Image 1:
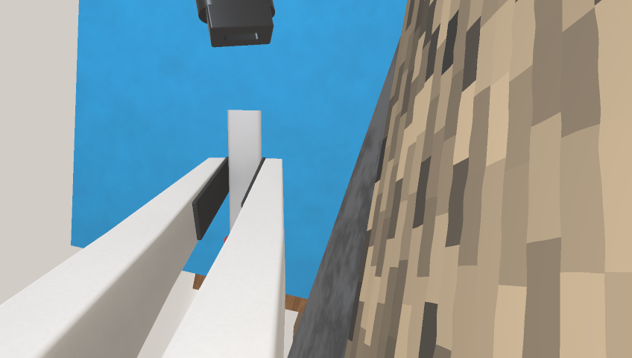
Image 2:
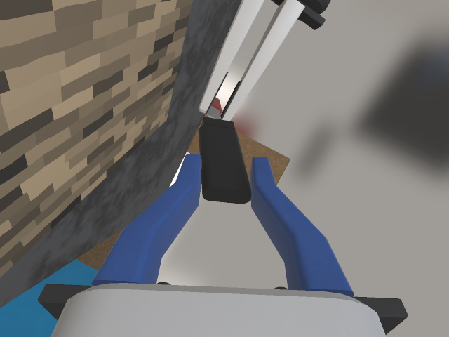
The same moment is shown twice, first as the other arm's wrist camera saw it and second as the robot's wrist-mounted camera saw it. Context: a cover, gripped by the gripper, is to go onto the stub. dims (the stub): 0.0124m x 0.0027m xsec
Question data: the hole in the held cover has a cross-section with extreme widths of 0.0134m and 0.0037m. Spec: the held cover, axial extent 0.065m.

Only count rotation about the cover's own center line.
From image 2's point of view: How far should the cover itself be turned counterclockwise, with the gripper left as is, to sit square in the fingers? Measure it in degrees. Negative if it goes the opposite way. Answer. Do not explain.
14
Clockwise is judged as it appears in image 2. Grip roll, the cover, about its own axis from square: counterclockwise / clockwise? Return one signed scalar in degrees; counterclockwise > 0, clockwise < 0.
-14
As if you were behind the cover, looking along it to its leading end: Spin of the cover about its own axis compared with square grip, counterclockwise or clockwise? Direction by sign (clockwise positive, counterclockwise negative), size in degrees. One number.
14
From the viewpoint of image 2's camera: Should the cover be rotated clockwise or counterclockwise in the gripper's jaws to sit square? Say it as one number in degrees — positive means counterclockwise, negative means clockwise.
14
